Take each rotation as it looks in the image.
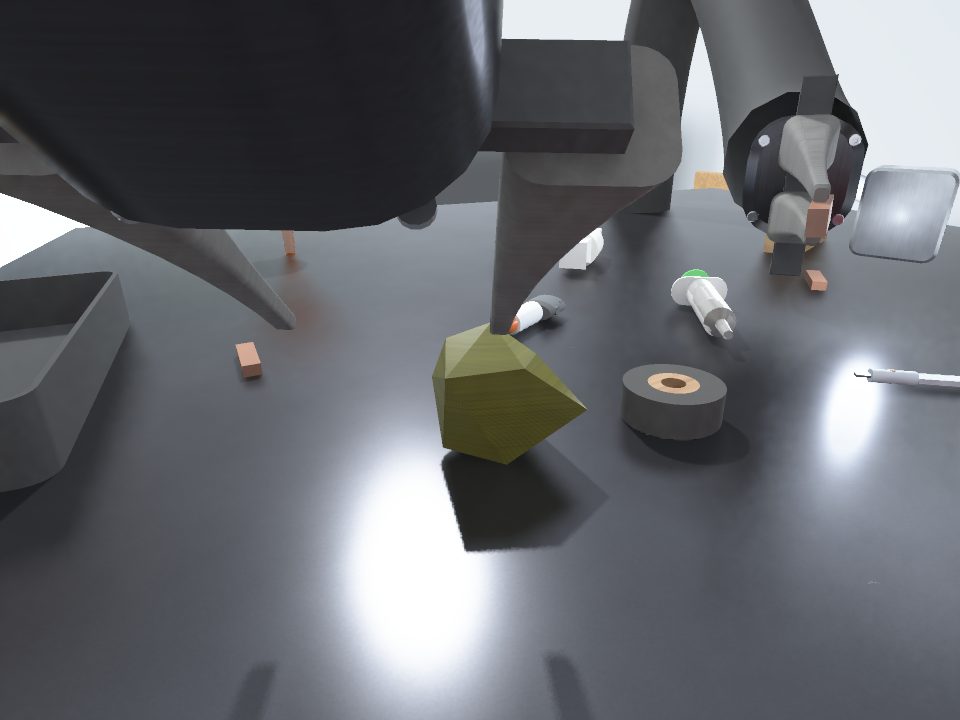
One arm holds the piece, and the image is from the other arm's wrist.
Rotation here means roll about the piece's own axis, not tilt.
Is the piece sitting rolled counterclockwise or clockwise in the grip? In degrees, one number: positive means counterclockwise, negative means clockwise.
3.1
